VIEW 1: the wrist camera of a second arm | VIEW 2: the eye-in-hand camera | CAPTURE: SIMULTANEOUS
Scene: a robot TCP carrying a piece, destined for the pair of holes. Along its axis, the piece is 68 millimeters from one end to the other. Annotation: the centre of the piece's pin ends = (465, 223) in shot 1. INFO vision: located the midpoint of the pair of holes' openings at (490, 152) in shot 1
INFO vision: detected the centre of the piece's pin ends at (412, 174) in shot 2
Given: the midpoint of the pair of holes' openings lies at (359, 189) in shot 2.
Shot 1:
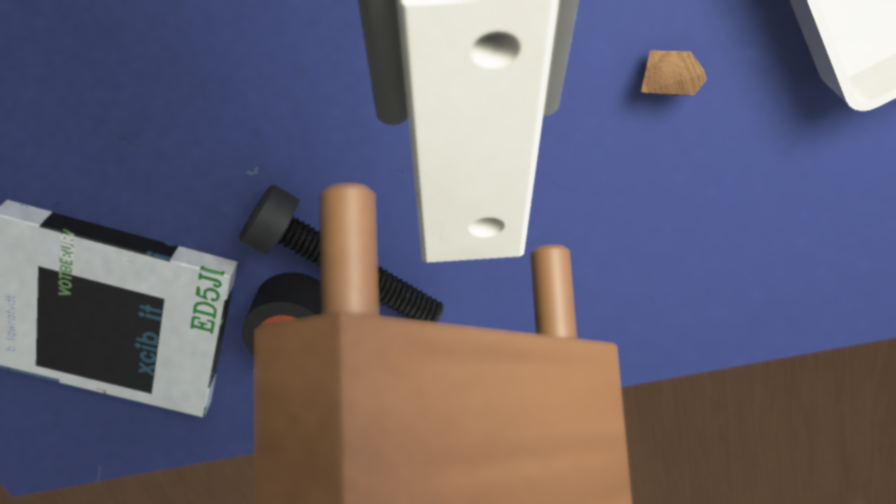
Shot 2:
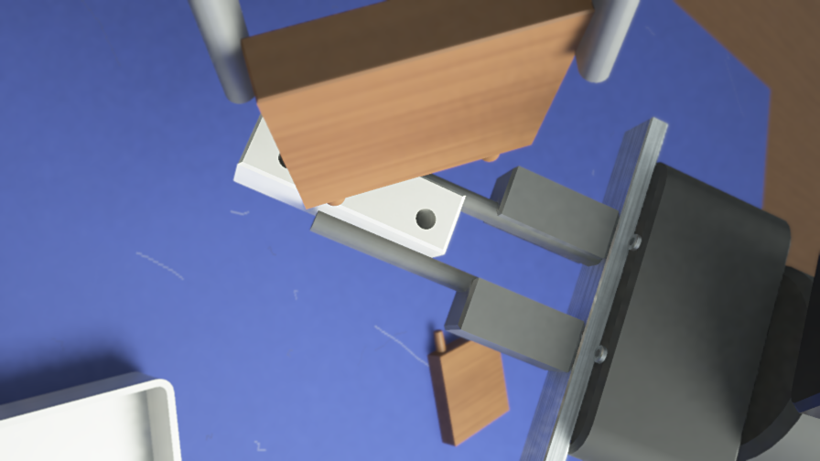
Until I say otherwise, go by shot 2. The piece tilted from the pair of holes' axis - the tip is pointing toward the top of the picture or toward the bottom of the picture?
down

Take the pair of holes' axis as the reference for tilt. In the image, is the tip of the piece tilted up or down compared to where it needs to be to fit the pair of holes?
down

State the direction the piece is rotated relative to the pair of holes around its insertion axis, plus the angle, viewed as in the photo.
counterclockwise, 37°

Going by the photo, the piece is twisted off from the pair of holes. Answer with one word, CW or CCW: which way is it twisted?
CCW

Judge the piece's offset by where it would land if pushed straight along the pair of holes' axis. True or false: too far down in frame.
False

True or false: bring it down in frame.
True

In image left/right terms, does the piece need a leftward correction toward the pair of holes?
Yes

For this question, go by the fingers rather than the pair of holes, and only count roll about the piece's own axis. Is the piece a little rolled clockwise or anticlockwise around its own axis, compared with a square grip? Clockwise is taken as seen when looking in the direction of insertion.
anticlockwise
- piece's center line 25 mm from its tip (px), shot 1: (477, 447)
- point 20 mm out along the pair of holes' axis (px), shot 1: (505, 284)
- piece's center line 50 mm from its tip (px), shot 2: (416, 79)
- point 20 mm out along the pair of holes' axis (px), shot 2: (377, 174)
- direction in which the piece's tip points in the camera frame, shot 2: [-0.01, 0.25, 0.97]
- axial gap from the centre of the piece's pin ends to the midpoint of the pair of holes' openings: 1.6 cm
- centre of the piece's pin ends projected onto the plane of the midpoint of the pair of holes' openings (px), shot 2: (394, 186)
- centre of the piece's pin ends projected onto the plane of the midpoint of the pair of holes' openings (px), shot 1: (455, 114)
